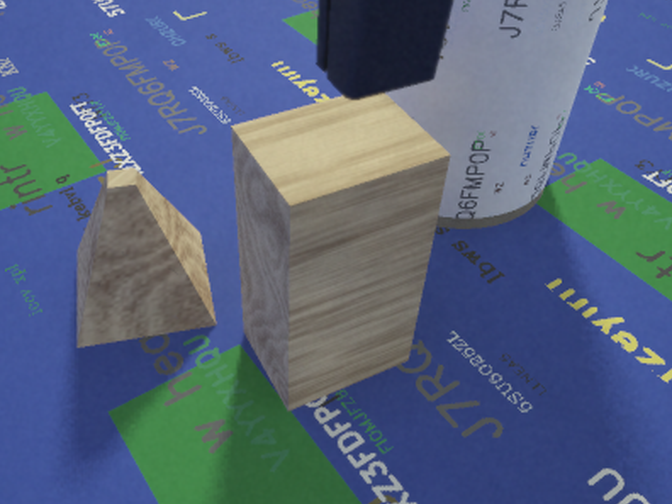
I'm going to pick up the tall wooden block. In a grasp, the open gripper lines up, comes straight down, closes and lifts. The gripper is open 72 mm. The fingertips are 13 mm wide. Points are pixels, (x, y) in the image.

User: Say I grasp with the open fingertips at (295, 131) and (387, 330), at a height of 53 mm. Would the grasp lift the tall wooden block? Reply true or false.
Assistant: true
